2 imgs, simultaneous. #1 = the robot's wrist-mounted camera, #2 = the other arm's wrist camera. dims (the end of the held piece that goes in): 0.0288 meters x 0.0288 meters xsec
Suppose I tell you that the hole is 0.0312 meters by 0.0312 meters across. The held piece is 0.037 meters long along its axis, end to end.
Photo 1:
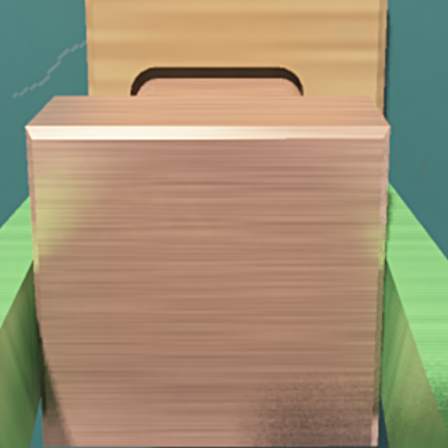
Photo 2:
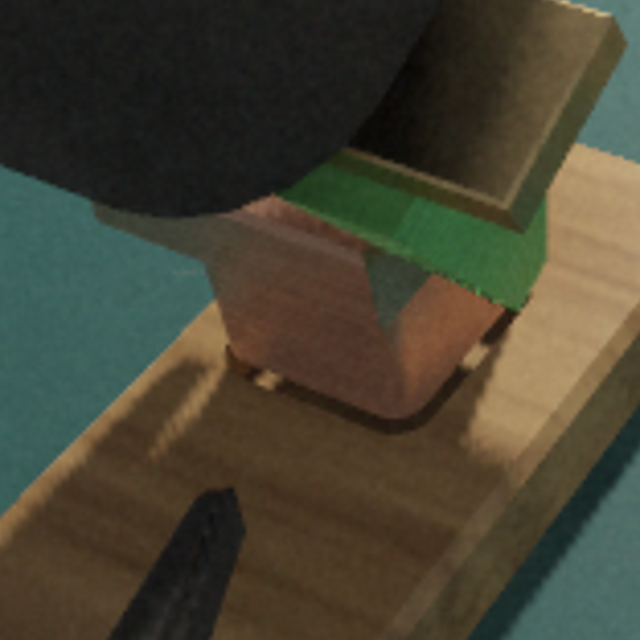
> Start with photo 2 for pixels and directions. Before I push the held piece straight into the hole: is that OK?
Yes. It's lined up and straight, so push it straight in.

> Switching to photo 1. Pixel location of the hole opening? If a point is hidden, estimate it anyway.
[217, 150]

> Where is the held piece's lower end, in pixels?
[219, 154]

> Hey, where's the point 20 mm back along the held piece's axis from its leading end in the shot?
[215, 216]

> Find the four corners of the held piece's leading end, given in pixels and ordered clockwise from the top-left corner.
[141, 81], [296, 81], [294, 226], [145, 226]

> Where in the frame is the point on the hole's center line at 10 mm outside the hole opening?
[215, 176]

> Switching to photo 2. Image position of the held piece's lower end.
[379, 316]

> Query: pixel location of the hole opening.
[380, 321]

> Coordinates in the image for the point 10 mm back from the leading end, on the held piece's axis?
[366, 261]

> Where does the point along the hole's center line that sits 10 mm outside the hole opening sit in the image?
[366, 267]

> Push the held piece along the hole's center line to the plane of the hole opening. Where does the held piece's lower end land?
[381, 324]

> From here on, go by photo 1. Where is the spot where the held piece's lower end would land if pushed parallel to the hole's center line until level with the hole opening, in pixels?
[219, 151]

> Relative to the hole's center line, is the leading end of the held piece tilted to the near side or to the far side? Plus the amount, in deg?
0°
